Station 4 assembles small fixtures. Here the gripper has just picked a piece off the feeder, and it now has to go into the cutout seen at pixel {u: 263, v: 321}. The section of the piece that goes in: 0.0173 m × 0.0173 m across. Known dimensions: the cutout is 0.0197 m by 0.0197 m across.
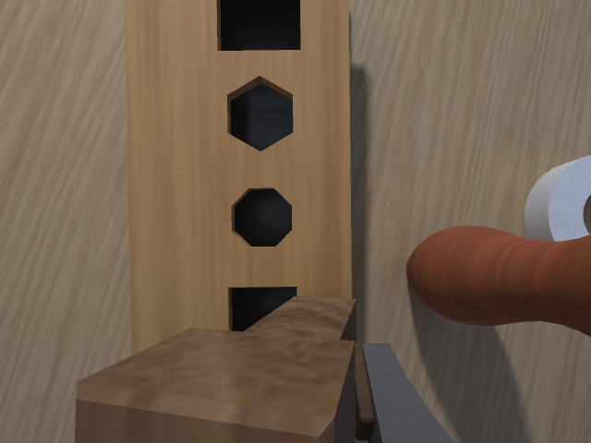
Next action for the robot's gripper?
Swing the piece's back end 14.8° right and 3.2° farther from the camera, pivoting on its tip. Move the piece 0.017 m left. Then guide it straight in.

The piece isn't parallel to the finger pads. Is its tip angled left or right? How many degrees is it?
Right, 14.7°

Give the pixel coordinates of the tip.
(325, 329)

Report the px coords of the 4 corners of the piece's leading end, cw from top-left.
(294, 296), (356, 299), (356, 363), (294, 357)

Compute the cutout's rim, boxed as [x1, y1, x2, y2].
[228, 287, 297, 356]

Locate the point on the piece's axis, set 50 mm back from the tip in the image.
(262, 430)

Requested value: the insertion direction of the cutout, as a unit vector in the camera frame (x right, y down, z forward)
[0.00, -0.02, 1.00]

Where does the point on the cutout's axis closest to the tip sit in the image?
(261, 326)
